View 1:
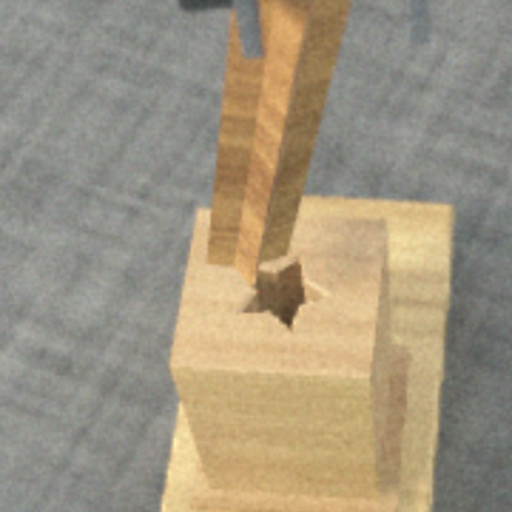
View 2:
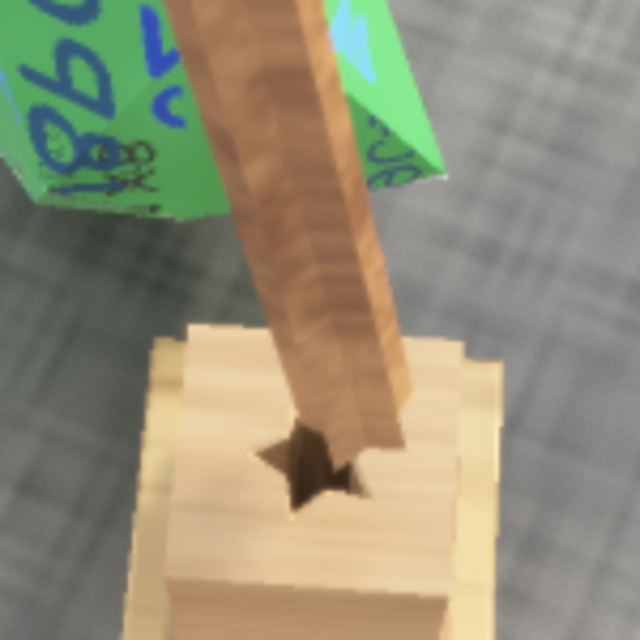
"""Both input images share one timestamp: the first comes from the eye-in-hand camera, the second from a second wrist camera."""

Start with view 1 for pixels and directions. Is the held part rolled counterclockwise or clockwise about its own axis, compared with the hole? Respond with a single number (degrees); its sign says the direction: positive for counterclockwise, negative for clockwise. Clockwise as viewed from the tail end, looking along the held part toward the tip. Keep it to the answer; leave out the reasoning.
-1
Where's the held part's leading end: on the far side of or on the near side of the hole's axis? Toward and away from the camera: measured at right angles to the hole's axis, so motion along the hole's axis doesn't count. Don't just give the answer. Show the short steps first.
View 1: tip at [244, 248], hole at [281, 290]
View 2: tip at [361, 424], hole at [316, 456]
Let g be the gap along the axis, d the offset away from view 1's camera, and s the offset to the right in view 1
s ≈ -2.6 mm
In view 1 it looks 4.2 mm out along the axis: 0.58 g + 0.81 d + 0.01 s = 4.2
In view 2 it looks 2.1 mm out along the axis: 0.37 g - 0.9 d - 0.22 s = 2.1
Solving: g = 6.1 mm, d = 0.8 mm
So: Far side
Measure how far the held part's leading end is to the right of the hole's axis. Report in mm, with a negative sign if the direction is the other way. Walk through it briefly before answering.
Tip at [244, 248], hole at [281, 290]
Gap along the axis ≈ 6.2 mm
Pushed straight in, it lands at [252, 288]
Its miss has a component of 27.8 px left
Scale that way ≈ 10.54 px/mm
Offset = 27.8 / 10.54 = 2.6 mm
So: -2.6
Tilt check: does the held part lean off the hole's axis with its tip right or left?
Left
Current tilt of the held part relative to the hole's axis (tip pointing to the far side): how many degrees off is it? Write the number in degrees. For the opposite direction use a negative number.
16
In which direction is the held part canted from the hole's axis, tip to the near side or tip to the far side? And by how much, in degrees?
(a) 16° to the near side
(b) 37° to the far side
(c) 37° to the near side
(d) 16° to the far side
d
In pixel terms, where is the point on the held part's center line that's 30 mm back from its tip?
[273, 77]
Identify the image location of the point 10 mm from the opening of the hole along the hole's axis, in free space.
[270, 224]
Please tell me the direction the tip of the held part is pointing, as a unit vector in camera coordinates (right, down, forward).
[-0.19, 0.18, 0.97]
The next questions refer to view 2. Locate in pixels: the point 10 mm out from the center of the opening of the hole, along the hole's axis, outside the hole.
[318, 395]
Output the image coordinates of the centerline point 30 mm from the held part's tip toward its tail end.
[261, 65]
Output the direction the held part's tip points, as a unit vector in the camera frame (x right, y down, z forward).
[0.21, 0.52, 0.83]
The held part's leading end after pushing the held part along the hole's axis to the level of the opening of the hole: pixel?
[357, 460]
